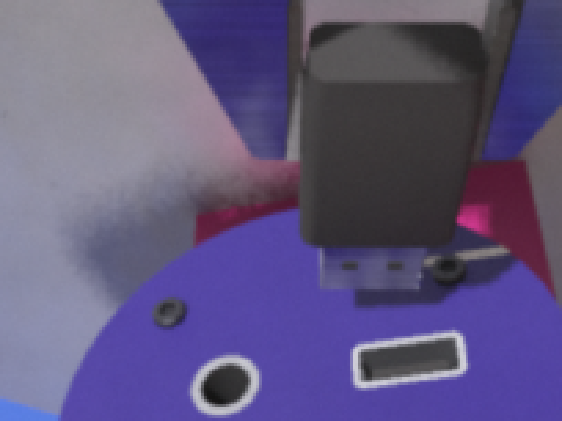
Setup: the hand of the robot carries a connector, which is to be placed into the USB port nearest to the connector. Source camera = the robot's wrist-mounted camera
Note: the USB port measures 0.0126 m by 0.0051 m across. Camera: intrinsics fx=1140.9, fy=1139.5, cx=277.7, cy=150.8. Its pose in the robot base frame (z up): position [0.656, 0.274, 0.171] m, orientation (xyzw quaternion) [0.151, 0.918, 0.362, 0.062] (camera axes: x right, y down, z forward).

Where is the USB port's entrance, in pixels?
(408, 359)

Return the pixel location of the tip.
(368, 274)

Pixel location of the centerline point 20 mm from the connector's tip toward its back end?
(380, 180)

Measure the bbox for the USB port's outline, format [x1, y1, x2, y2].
[357, 336, 461, 383]

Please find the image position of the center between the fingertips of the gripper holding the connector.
(381, 145)

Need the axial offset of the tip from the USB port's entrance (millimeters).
10.8

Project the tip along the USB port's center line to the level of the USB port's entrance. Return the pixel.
(384, 327)

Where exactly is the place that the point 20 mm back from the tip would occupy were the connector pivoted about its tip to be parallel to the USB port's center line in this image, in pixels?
(335, 158)

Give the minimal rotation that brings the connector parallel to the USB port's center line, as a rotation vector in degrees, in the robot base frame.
[10, -1, 13]

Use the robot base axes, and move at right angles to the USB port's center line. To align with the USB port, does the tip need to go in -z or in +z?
+z

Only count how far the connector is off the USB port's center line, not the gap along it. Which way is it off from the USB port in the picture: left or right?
Left

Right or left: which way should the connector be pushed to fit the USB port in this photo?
It should be pushed to the right.

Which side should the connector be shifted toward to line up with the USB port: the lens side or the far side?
the lens side

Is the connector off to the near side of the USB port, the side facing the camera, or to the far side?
far

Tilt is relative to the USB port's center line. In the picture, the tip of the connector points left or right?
left

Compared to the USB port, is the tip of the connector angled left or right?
Left.

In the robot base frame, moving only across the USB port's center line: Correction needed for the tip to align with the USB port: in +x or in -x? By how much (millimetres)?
2.7 mm -x

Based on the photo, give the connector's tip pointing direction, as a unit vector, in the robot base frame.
[0.32, 0.93, -0.18]

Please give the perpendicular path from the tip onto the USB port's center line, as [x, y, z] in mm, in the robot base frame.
[-2.7, 0.3, 5.5]

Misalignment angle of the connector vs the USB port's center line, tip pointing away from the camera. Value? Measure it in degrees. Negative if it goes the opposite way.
12

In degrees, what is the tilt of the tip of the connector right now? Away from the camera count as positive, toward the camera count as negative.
+12°

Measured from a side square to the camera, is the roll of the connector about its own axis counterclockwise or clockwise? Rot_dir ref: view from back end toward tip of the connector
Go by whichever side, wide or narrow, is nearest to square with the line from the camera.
counterclockwise

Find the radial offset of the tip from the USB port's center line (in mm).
6.2
